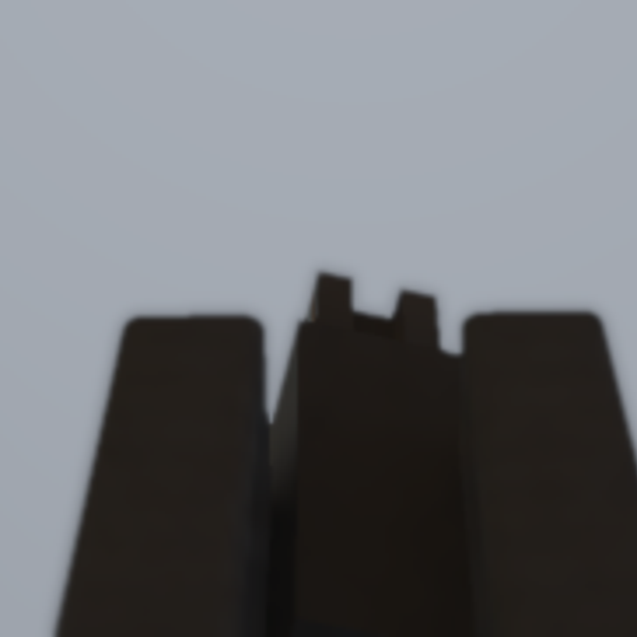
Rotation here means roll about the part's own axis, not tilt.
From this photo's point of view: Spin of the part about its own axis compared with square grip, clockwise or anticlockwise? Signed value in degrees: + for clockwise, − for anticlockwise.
14
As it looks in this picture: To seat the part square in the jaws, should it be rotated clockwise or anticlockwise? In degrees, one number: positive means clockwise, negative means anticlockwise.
-14
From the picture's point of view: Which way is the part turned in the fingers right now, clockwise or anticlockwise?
clockwise
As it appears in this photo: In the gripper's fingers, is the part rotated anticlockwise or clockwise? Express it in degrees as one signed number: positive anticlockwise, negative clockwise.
-14
